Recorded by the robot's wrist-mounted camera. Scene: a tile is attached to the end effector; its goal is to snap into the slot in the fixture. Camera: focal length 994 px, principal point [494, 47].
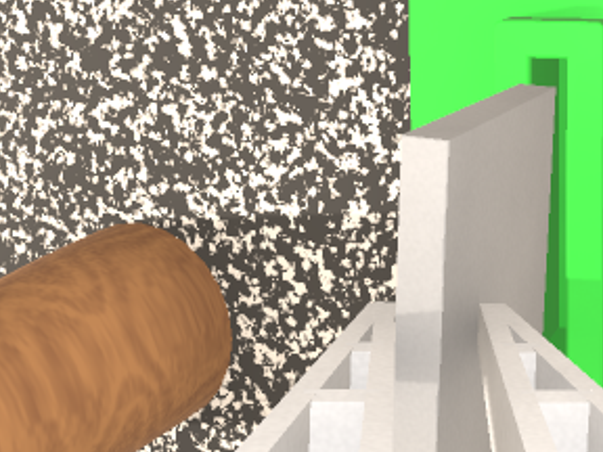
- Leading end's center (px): [529, 250]
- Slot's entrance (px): [547, 216]
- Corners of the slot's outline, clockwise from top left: [529, 58], [566, 59], [565, 370], [530, 365]
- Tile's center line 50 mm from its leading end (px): [424, 353]
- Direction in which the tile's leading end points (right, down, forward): [0.33, -0.10, 0.94]
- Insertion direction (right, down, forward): [0.33, -0.11, 0.94]
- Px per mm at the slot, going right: 4.9
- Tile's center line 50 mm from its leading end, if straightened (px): [423, 357]
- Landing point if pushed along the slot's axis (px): [548, 231]
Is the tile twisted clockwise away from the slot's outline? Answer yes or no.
Yes
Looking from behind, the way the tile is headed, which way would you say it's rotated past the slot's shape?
Clockwise.
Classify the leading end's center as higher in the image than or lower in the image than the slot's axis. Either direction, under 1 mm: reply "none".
Lower
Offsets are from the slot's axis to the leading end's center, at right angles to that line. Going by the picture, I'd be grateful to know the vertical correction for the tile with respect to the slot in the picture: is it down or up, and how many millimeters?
Up, 3.1 mm
